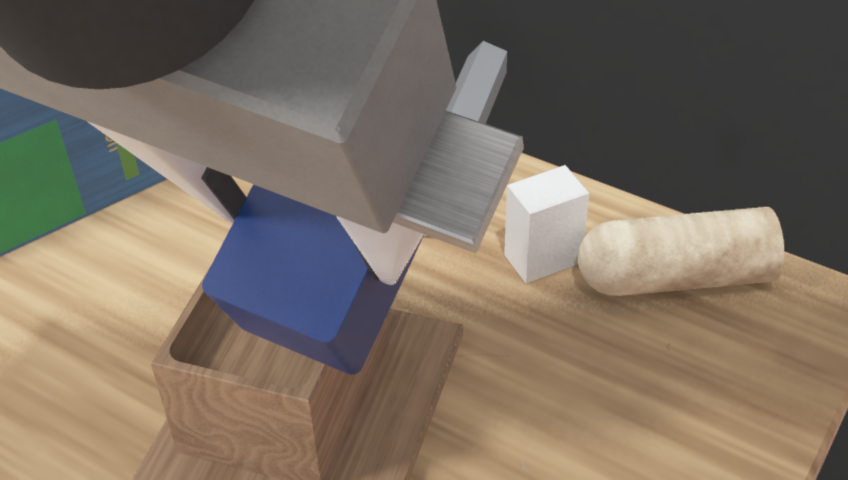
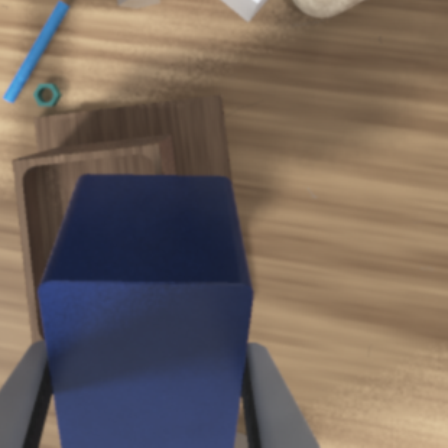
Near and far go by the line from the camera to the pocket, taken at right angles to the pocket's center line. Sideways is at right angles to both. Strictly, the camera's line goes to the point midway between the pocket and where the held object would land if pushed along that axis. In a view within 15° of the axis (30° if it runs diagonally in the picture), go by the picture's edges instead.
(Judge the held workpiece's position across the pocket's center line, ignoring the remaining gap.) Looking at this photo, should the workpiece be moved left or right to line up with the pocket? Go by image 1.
It should be moved left.

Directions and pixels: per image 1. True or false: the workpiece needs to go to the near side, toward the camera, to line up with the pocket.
False

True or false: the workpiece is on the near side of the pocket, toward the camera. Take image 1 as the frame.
True

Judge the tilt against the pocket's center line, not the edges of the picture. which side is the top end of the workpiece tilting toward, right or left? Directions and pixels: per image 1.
left

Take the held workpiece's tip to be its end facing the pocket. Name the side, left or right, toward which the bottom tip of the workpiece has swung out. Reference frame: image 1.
right

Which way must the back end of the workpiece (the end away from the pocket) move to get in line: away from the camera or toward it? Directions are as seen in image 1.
Away from the camera

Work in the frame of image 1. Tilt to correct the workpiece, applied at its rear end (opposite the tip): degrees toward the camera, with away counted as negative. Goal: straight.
-23°

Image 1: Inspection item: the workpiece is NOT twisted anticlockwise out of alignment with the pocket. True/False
True
